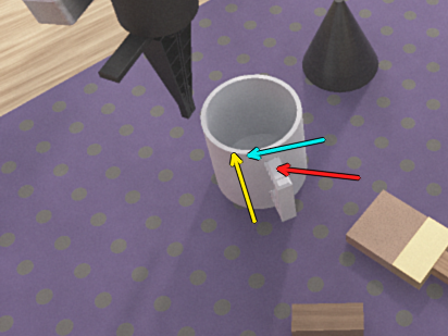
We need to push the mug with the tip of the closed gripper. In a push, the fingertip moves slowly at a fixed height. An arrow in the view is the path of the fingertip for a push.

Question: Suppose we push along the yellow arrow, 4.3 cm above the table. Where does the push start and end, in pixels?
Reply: From [254, 221] to [233, 154]

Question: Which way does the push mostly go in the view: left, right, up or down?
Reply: up

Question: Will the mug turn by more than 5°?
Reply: Yes.
